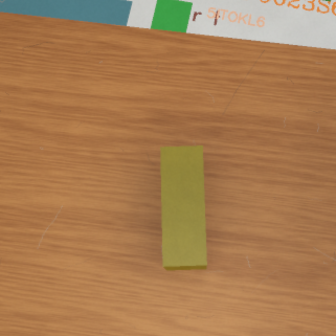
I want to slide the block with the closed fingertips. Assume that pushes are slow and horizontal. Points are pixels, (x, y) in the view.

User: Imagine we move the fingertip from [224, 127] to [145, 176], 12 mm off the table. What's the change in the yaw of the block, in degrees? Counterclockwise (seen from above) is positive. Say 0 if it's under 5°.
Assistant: 47
